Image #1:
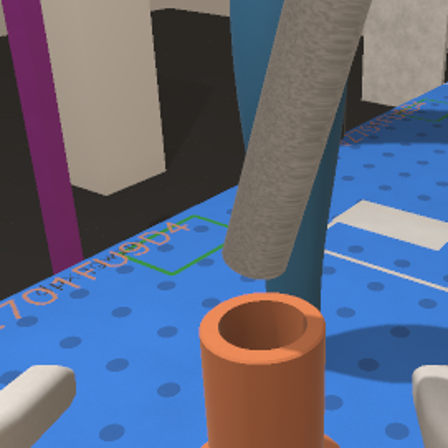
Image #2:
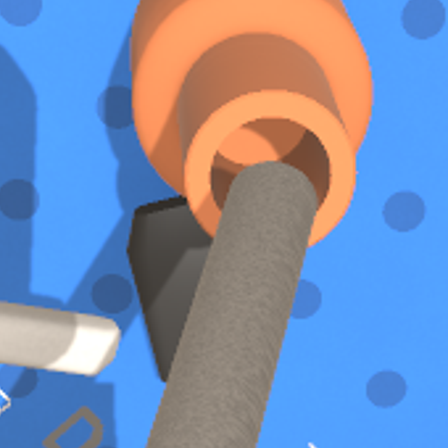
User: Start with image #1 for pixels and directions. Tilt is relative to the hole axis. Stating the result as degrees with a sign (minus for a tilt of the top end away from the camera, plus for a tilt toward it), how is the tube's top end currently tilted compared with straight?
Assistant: +10°

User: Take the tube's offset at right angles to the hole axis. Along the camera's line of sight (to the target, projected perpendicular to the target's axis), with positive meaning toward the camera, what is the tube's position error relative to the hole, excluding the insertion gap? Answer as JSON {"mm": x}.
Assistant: {"mm": 0.8}

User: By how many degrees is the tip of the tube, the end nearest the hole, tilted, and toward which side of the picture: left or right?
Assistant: 14° to the left

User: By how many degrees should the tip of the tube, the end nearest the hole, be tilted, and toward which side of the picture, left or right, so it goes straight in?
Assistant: 14° to the right

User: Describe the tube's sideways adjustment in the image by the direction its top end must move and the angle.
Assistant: Left, 14°

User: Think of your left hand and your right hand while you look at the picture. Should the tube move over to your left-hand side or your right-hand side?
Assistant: It should move over to the right-hand side.

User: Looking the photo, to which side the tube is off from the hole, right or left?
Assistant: Left
